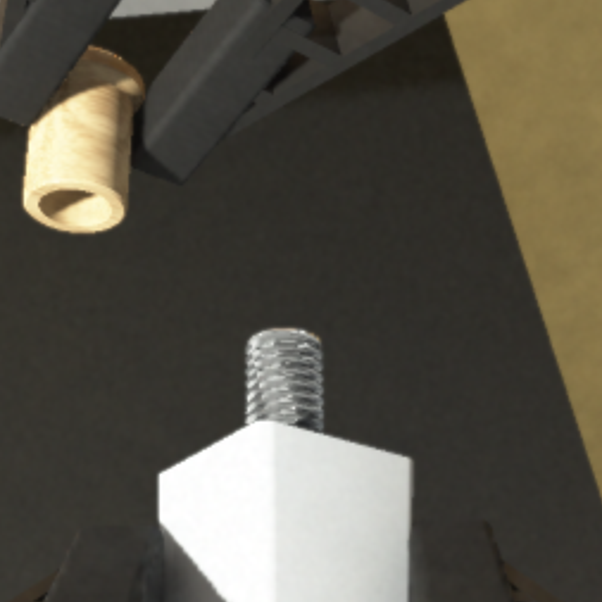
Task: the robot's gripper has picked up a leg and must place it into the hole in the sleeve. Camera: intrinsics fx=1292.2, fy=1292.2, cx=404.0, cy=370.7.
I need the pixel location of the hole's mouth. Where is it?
[75, 208]
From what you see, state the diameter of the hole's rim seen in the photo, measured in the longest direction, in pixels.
74 px
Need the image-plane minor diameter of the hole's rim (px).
37 px
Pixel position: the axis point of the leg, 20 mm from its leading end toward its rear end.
[285, 490]
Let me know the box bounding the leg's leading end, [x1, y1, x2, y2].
[247, 327, 321, 359]
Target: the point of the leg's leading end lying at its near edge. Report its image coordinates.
[288, 327]
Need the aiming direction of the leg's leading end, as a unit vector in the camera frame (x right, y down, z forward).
[-0.04, -0.91, 0.42]
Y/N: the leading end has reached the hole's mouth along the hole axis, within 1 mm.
no
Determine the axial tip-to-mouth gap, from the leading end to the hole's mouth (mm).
29.4 mm
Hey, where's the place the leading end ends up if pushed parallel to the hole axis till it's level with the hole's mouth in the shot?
[285, 151]
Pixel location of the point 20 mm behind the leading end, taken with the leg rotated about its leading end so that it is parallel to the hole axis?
[284, 491]
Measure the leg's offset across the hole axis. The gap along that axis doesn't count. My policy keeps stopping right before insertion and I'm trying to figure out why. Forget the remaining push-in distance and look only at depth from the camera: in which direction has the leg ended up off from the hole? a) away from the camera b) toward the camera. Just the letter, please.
b
